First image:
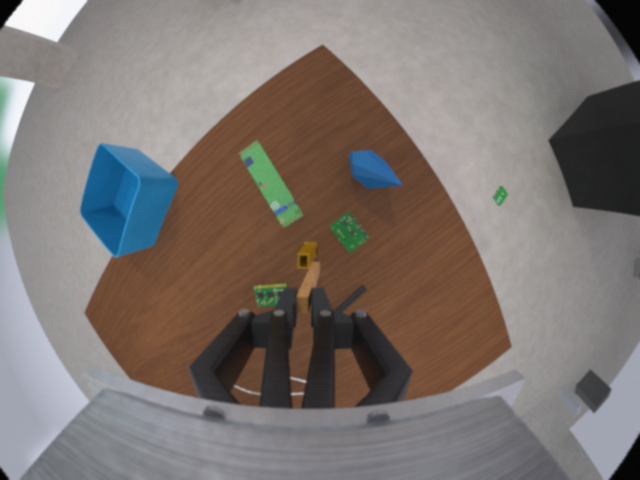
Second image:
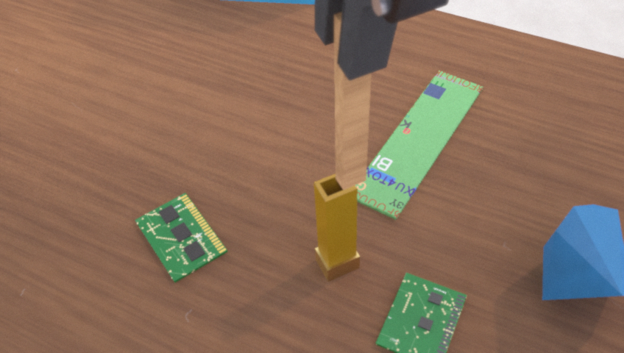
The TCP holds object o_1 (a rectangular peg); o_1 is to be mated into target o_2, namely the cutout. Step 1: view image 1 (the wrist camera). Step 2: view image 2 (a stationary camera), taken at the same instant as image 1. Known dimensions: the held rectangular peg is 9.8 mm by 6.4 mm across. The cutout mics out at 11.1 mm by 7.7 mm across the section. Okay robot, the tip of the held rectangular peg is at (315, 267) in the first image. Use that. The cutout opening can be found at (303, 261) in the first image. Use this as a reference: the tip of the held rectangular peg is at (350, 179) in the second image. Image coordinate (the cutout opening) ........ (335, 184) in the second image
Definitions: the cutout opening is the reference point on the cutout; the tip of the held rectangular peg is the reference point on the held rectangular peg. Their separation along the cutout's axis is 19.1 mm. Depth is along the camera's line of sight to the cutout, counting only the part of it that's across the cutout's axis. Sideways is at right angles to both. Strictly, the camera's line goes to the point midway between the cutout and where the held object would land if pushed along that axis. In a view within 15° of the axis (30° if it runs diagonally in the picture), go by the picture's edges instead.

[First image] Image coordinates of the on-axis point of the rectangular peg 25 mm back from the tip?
(312, 276)
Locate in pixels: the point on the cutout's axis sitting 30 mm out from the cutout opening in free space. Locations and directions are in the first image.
(298, 270)
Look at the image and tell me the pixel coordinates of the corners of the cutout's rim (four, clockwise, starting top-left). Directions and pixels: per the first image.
(299, 255), (307, 255), (307, 267), (299, 266)
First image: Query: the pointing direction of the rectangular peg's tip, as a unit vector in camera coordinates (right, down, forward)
[0.12, -0.19, 0.97]
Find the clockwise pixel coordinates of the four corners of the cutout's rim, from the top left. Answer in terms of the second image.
(319, 183), (343, 173), (351, 186), (327, 196)
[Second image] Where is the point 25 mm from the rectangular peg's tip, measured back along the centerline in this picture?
(351, 136)
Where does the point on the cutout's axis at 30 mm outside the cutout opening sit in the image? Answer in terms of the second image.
(334, 137)
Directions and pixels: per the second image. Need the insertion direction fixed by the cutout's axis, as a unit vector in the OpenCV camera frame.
[0.04, 0.62, 0.78]
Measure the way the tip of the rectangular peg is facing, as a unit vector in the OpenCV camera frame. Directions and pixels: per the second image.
[0.03, 0.62, 0.78]
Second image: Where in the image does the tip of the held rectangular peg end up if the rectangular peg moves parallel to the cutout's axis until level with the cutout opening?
(350, 208)
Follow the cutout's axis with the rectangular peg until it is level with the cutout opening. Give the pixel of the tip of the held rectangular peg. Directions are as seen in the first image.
(317, 261)
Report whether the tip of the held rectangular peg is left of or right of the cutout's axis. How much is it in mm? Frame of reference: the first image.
Right, 12.5 mm
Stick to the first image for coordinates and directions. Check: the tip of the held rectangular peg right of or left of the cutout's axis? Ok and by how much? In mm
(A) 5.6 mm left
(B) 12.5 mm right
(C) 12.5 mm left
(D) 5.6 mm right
B
